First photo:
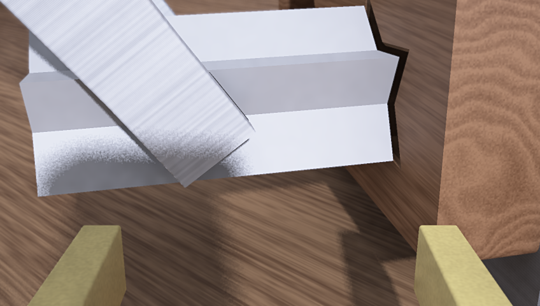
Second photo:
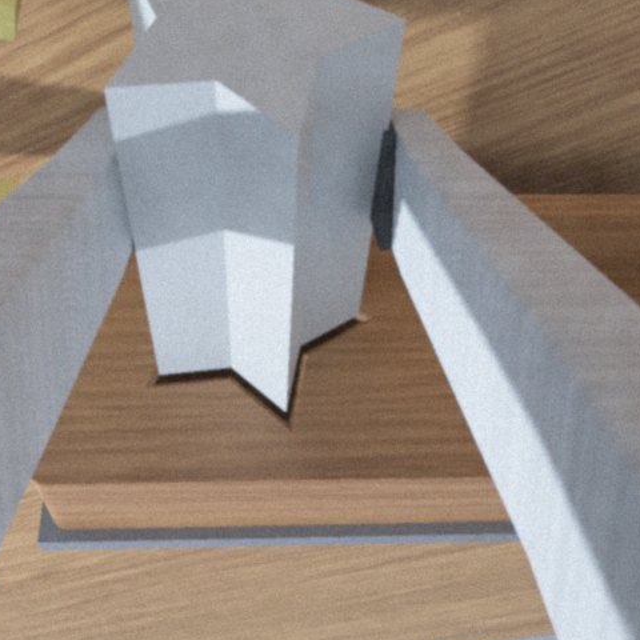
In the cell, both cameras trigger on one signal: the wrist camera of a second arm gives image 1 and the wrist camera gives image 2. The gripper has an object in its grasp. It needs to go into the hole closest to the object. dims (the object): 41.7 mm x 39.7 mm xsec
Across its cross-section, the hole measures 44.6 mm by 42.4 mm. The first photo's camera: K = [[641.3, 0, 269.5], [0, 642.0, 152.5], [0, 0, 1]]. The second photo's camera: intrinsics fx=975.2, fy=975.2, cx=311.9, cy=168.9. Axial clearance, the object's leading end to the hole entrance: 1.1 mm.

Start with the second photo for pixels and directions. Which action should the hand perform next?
It's lined up and straight, so guide it straight in.
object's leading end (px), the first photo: (369, 90)
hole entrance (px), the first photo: (373, 88)
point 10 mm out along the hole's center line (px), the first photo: (337, 91)
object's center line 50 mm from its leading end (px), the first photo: (178, 105)
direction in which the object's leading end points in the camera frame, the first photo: [0.98, -0.09, 0.19]
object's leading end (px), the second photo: (251, 315)
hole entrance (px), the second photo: (251, 318)
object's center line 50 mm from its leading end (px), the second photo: (248, 166)
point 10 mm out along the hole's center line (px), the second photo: (250, 294)
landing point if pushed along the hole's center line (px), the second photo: (251, 317)
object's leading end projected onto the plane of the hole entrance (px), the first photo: (373, 89)

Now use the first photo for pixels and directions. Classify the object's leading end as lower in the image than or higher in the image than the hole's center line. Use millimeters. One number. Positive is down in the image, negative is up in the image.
0.3

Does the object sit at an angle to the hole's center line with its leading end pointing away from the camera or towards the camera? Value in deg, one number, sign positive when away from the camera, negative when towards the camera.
0
